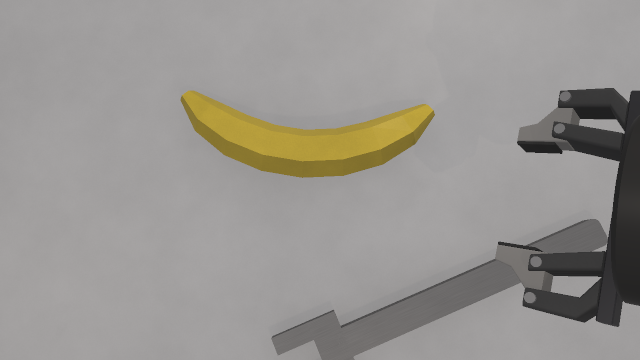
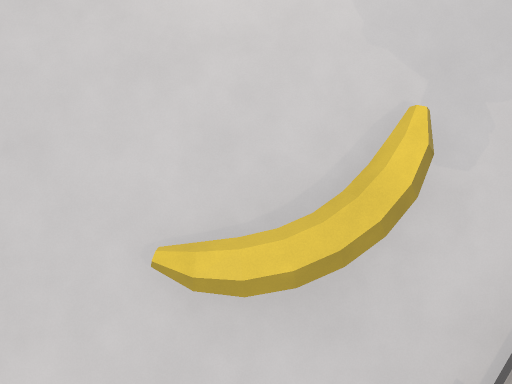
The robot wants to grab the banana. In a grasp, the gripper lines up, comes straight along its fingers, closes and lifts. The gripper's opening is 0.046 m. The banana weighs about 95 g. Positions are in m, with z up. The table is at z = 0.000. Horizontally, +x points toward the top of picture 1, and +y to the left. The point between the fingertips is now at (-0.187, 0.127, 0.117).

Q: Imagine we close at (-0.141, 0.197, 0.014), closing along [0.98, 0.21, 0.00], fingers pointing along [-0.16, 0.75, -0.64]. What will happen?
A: It's held firmly, and lifts cleanly.
